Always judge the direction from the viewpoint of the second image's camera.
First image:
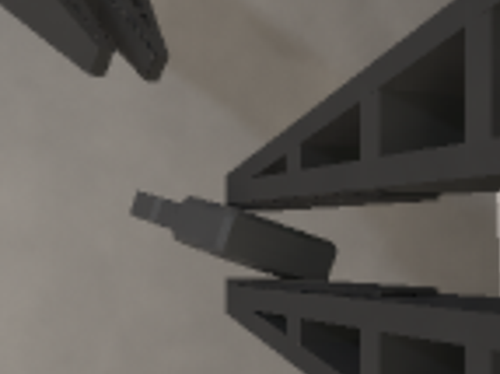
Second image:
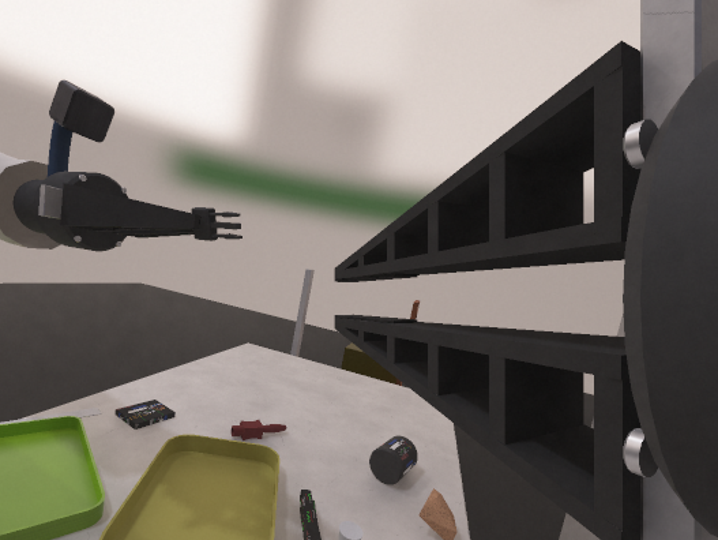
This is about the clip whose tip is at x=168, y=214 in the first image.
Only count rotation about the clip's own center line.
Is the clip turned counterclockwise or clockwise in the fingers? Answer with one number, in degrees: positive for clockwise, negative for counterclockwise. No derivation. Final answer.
-16
